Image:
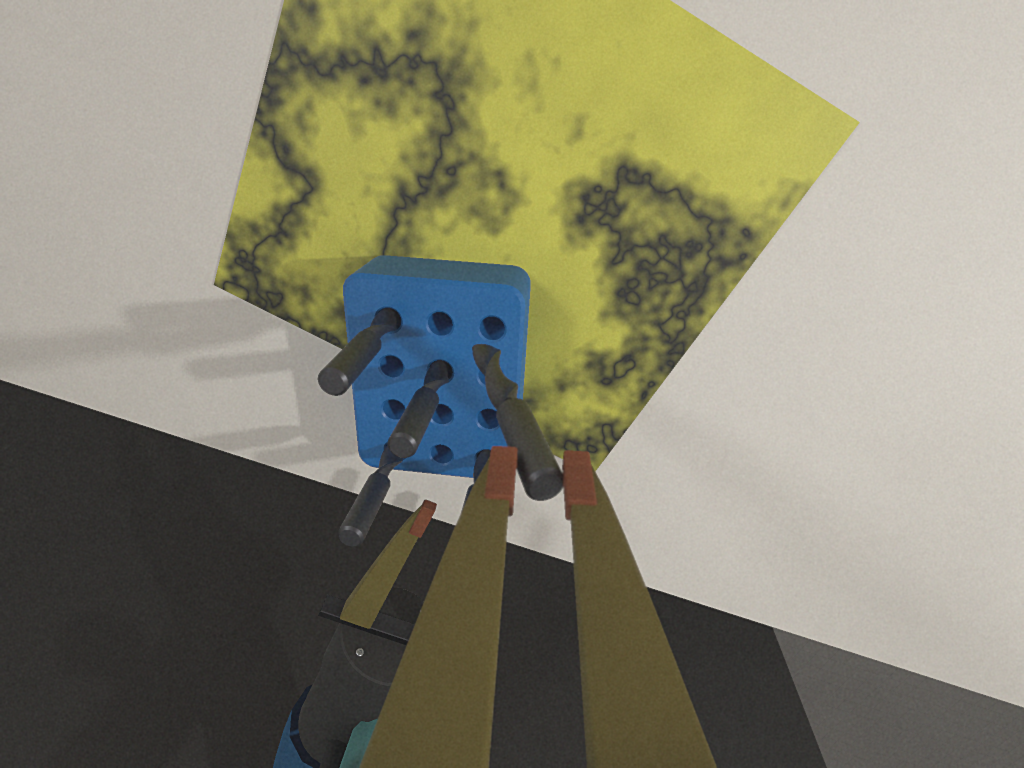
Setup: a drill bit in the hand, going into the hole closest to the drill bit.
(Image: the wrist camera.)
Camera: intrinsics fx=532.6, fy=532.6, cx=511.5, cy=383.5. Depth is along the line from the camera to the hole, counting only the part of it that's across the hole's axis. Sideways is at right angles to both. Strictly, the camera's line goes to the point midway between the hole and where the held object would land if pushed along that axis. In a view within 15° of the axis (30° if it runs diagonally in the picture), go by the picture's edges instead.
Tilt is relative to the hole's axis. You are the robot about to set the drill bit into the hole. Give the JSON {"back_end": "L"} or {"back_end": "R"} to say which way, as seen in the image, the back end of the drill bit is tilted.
{"back_end": "R"}

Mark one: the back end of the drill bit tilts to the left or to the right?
right

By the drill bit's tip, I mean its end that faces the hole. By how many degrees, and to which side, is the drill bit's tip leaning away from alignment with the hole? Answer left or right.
18.8 degrees, left

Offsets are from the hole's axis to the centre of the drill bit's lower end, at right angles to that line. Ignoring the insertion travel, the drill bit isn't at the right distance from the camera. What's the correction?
Move it farther from the camera.

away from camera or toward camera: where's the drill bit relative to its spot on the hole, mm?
toward camera, 2.9 mm
